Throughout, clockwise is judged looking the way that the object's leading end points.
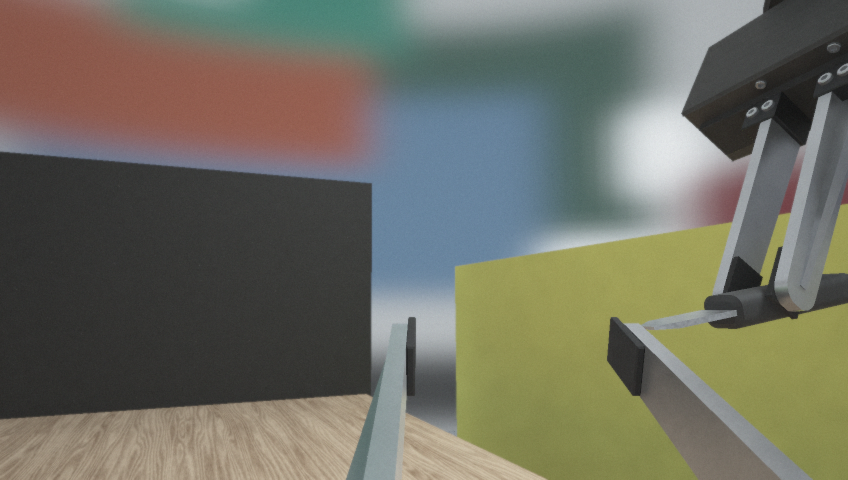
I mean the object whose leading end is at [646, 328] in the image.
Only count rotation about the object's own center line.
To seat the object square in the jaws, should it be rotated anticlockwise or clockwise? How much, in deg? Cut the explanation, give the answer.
Clockwise, 7°
